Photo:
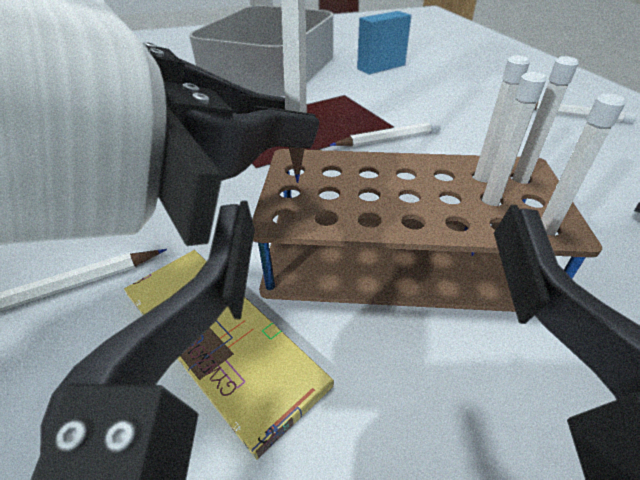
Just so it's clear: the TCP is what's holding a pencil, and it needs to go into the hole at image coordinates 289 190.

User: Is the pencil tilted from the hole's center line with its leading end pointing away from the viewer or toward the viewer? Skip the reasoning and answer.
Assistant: toward
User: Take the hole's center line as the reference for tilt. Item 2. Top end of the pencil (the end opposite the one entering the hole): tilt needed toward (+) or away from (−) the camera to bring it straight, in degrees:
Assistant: 10°
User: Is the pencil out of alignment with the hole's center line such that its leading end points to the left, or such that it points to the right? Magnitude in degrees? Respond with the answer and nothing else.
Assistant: 3° left
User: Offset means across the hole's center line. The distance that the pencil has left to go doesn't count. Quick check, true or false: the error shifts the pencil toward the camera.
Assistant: True
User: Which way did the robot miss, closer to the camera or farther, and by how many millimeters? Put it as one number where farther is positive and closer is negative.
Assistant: -9.0 mm
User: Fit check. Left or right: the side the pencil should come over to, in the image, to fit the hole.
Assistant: Left
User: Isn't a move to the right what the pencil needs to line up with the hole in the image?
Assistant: No
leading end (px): [297, 182]
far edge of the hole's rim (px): [289, 184]
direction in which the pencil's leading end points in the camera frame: [-0.02, 0.85, 0.53]
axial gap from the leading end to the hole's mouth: 0.0105 m
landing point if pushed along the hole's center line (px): [298, 201]
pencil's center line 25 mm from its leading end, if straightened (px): [294, 132]
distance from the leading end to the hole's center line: 0.0098 m
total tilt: 11°
